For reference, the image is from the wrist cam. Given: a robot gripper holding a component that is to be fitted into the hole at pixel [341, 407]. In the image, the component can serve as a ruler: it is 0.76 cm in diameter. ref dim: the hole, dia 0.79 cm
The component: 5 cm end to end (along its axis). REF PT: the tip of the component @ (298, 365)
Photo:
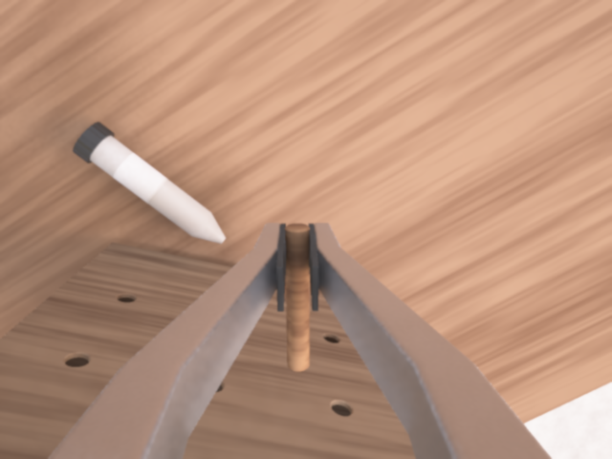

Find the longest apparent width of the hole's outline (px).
22 px
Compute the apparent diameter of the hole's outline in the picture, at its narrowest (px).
14 px
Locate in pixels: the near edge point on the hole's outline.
(340, 414)
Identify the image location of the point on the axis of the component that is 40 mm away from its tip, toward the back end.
(297, 256)
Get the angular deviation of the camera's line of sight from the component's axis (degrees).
54.5°
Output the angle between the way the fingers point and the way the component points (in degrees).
90.0°
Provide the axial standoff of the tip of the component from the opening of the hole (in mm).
18 mm
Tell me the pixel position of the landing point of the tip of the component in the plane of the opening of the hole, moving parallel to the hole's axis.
(287, 408)
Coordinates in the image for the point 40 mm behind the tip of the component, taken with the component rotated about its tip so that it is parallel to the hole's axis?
(326, 258)
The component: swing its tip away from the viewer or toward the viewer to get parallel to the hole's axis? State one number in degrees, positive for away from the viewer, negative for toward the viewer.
-4.0
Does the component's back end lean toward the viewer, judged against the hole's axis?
Yes
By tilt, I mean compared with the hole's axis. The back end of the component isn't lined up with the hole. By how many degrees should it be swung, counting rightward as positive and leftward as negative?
+12.6°
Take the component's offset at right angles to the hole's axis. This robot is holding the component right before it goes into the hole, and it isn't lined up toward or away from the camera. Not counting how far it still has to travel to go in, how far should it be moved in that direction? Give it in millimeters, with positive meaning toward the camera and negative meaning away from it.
-10 mm
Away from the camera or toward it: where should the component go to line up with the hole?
Away from it
